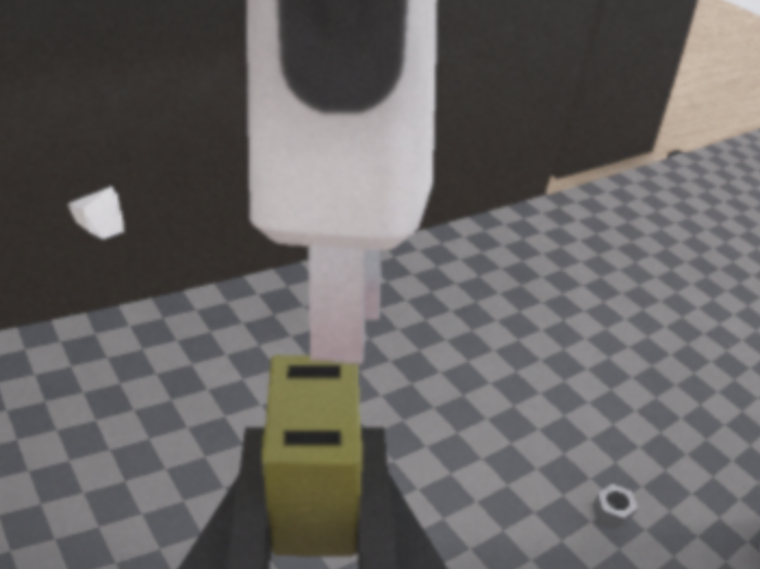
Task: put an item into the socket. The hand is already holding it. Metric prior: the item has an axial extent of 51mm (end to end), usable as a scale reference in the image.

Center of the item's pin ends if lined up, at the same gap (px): [311, 338]
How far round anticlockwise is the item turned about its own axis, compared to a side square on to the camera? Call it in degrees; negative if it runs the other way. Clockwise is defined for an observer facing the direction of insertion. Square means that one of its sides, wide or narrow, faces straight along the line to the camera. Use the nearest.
-10
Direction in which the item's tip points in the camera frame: [0.00, 0.98, 0.17]
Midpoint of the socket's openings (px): [313, 403]
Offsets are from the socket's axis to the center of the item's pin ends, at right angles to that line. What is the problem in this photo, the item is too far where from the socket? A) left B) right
B
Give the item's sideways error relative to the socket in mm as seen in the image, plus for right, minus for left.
+4.5 mm
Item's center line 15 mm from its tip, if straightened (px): [348, 244]
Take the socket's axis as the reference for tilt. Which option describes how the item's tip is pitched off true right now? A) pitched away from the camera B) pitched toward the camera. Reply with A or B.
B
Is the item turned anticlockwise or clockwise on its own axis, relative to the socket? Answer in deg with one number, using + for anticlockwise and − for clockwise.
-12
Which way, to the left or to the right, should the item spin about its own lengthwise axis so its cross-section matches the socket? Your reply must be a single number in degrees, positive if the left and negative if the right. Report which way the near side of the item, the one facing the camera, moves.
-12
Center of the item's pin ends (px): [346, 338]
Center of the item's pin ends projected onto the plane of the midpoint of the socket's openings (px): [345, 403]
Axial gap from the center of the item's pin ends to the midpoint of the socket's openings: 12.4 mm
